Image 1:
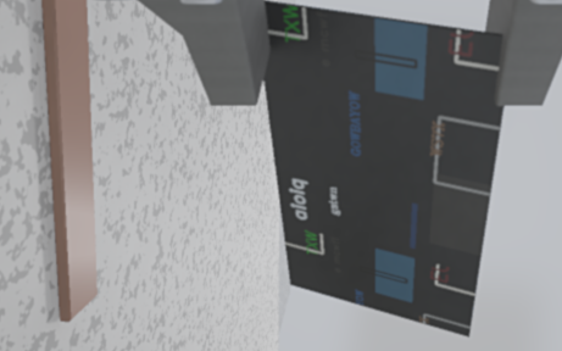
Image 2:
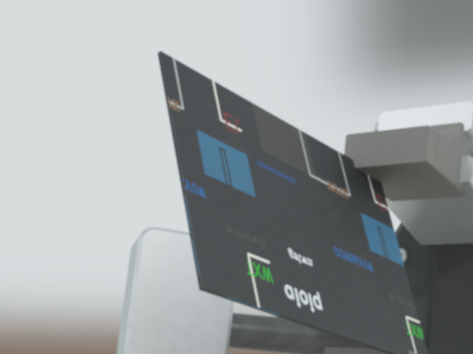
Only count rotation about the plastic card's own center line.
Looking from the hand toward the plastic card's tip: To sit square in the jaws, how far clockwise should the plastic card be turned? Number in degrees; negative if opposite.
-21
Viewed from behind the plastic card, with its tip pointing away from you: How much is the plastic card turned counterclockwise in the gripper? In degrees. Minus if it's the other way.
-21
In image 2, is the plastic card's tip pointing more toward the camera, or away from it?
toward
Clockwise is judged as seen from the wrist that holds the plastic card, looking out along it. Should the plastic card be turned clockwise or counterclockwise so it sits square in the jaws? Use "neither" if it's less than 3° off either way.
counterclockwise
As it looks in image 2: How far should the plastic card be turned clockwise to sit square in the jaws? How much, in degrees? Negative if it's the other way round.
21
